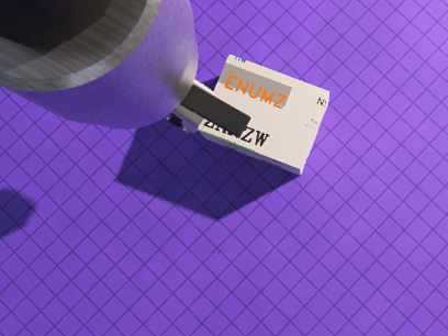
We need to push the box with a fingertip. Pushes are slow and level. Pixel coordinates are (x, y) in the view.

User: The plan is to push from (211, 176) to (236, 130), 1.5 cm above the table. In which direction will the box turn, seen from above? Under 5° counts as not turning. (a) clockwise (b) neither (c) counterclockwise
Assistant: a
